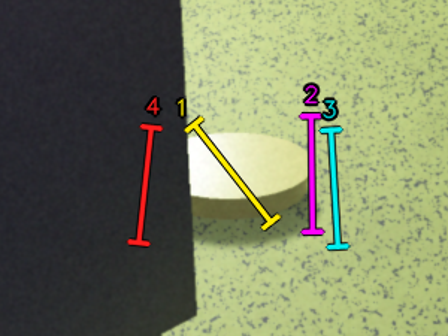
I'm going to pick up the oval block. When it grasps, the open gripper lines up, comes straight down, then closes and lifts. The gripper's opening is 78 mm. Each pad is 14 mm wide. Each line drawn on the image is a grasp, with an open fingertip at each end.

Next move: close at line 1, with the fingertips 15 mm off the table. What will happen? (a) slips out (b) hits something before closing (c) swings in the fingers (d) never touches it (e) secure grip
e
